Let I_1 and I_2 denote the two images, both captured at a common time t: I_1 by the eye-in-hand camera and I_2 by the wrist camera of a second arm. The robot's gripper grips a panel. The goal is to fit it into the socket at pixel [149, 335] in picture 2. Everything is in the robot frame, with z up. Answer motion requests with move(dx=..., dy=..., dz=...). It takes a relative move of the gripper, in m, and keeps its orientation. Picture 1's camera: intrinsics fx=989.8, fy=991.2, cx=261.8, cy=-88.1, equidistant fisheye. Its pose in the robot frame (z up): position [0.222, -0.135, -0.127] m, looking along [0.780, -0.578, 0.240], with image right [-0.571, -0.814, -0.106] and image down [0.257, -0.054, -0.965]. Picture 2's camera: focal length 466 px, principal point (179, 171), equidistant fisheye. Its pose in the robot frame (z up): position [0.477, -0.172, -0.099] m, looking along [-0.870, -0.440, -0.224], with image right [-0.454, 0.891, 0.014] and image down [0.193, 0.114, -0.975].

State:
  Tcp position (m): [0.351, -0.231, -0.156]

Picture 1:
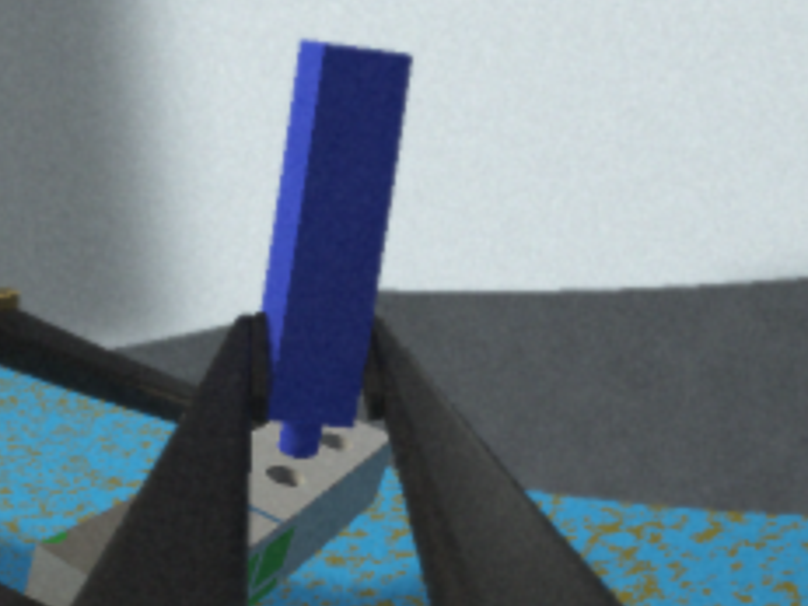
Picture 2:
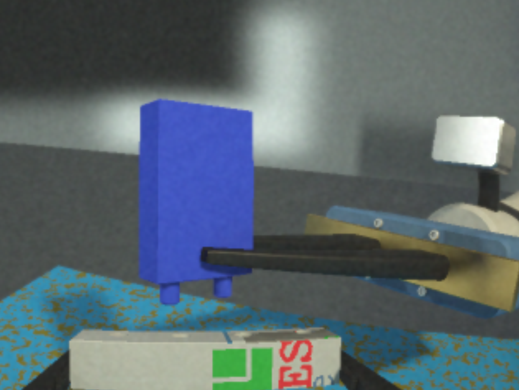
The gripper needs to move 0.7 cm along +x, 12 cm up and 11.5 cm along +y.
move(dx=0.007, dy=0.115, dz=0.120)
